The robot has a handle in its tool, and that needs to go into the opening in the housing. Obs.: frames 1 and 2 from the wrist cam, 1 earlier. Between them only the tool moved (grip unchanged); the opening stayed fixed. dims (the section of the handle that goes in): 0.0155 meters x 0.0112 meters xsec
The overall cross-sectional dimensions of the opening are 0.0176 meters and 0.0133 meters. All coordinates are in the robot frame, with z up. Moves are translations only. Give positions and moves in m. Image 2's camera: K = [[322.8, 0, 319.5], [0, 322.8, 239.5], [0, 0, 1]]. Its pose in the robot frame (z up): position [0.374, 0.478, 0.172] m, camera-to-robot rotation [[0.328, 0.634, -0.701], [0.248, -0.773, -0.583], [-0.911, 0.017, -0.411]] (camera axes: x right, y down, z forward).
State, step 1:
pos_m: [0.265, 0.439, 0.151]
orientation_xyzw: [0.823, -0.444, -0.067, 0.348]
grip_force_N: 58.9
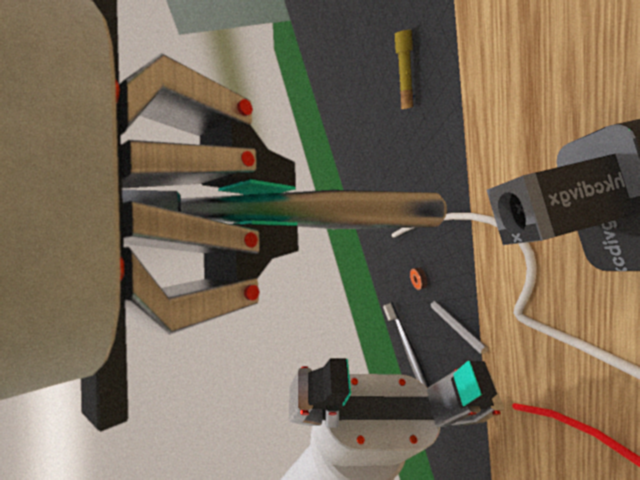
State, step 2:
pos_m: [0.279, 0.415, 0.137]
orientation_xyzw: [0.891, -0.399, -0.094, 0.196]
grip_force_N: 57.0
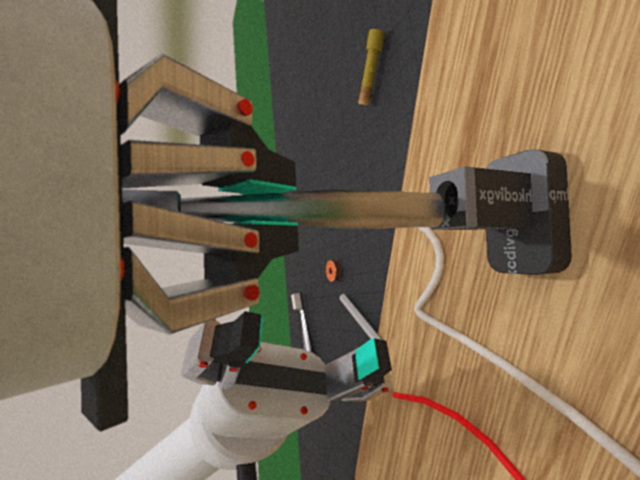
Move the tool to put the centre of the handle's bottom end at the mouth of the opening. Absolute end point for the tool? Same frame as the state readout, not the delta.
[0.277, 0.419, 0.134]
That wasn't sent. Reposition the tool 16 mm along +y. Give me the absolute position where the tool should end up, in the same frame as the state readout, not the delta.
[0.279, 0.431, 0.137]
